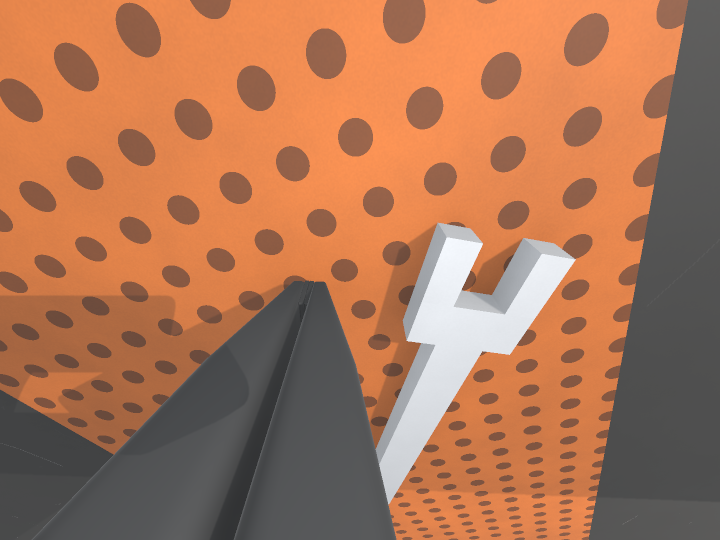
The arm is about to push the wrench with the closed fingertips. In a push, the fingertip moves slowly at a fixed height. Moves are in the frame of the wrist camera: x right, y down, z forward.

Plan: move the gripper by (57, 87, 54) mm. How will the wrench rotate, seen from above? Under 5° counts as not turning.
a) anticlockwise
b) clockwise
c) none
c

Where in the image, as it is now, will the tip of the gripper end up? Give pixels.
(422, 432)

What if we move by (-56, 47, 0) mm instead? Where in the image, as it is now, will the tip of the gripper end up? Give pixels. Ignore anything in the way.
(172, 412)
